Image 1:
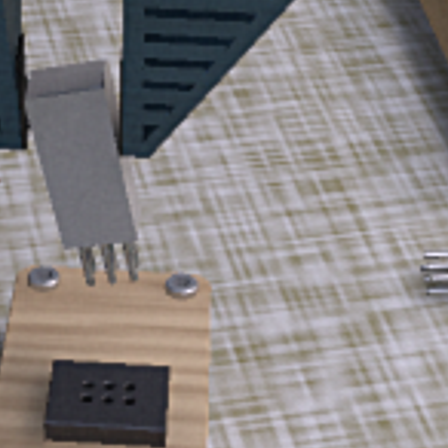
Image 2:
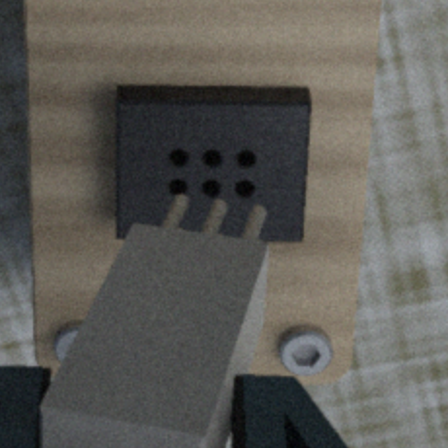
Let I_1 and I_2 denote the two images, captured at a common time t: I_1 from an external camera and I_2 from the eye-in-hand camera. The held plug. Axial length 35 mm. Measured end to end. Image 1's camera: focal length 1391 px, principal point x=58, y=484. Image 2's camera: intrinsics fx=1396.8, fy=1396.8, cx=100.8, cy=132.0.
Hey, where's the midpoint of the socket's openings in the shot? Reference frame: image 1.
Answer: x=108, y=392
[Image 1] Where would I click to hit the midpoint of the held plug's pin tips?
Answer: x=113, y=274
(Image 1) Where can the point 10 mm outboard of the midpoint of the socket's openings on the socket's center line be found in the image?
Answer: x=110, y=346
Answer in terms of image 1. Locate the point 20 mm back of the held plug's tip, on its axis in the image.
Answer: x=87, y=168
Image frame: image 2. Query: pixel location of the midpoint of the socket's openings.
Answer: x=211, y=174
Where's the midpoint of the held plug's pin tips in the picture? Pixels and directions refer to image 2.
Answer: x=218, y=223
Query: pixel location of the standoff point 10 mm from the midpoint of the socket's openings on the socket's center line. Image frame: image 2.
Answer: x=214, y=219
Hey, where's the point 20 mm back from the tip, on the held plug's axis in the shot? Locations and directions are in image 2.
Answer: x=169, y=347
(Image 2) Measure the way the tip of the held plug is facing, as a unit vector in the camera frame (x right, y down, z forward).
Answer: [0.27, -0.42, 0.87]
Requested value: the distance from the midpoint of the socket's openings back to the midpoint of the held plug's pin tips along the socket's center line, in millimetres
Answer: 20.4
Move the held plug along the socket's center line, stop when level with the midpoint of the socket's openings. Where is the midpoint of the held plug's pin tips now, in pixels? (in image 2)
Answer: x=212, y=129
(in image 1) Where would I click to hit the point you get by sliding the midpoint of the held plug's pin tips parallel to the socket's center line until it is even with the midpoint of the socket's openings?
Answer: x=110, y=372
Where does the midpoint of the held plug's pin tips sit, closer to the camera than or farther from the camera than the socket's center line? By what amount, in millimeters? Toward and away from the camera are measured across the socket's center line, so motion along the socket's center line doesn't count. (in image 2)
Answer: 5.1 mm closer
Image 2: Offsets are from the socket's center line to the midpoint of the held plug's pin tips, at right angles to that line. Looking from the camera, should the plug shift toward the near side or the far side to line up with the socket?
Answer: Far side
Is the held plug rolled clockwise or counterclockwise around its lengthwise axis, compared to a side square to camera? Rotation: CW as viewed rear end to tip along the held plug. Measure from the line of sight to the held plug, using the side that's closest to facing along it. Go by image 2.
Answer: Counterclockwise
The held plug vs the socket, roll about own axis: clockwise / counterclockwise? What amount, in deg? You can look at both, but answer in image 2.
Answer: 1° clockwise
